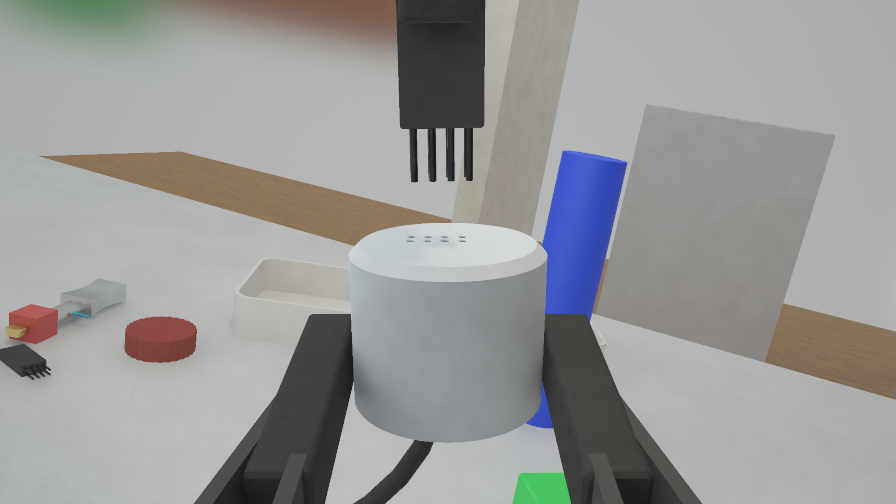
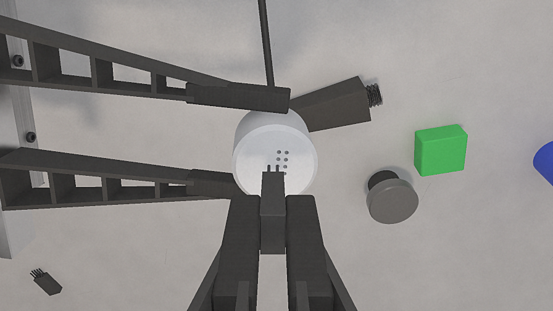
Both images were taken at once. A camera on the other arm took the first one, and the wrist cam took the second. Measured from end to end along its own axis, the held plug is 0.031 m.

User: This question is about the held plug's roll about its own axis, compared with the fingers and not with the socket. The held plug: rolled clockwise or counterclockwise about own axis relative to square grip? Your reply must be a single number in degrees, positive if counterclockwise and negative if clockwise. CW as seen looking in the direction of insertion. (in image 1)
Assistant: 0
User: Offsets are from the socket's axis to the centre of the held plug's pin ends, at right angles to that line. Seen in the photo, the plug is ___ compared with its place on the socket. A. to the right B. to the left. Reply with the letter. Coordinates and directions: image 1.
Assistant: A
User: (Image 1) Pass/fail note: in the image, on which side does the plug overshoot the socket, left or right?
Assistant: Right
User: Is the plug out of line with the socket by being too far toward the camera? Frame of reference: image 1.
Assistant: Yes
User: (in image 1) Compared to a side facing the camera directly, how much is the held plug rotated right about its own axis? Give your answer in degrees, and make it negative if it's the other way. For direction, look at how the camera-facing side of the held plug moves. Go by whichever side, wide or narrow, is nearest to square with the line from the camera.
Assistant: 4
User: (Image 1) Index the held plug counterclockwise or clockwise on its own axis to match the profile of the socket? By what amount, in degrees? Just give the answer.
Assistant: Clockwise, 5°
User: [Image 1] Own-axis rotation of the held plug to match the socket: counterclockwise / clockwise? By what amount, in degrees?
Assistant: Clockwise, 5°
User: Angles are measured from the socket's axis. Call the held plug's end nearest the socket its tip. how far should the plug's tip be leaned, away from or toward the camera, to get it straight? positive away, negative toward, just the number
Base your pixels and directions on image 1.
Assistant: -3°
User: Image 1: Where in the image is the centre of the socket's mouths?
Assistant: [437, 238]
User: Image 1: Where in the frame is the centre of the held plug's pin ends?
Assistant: [441, 179]
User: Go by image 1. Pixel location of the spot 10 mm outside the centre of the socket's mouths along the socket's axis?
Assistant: [436, 171]
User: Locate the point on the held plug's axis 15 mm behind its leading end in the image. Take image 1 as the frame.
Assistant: [440, 68]
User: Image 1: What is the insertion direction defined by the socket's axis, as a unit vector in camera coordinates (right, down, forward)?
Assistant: [0.00, 0.97, 0.26]
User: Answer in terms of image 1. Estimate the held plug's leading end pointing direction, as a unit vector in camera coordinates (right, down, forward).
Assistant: [0.01, 0.95, 0.31]
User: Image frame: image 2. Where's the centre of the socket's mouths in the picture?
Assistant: [281, 163]
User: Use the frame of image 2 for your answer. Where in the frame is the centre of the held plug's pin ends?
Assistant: [273, 177]
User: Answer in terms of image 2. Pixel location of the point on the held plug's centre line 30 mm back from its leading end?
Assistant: [272, 232]
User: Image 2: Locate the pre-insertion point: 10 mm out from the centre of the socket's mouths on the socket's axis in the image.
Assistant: [283, 176]
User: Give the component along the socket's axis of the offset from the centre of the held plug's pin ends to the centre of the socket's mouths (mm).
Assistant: 9 mm
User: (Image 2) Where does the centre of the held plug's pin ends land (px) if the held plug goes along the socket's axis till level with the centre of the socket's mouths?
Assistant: [271, 164]
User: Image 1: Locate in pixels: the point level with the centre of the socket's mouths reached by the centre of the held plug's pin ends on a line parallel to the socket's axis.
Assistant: [441, 244]
